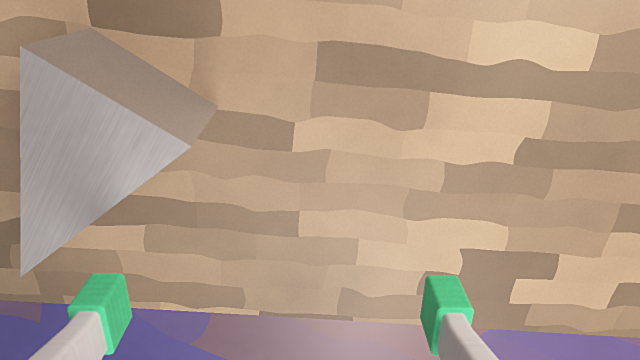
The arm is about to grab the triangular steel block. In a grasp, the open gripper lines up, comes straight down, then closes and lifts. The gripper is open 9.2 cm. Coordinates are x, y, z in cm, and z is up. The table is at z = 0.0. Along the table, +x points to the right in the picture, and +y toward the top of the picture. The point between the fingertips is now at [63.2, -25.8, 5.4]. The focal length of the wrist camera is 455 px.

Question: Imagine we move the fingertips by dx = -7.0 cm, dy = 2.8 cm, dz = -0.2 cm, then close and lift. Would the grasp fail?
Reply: Yes

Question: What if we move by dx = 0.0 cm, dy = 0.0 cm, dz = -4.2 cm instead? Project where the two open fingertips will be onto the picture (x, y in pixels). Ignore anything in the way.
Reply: [167, 227] and [399, 229]

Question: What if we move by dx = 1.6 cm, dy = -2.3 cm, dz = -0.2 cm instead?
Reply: [190, 346] and [460, 347]

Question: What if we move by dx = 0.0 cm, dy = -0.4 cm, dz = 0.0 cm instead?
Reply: [131, 306] and [420, 308]

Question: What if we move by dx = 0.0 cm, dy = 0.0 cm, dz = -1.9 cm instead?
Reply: [149, 260] and [410, 262]

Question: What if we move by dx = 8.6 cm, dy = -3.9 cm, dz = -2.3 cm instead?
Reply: [386, 334] and [614, 335]

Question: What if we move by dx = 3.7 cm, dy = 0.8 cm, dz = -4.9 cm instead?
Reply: [261, 199] and [487, 201]
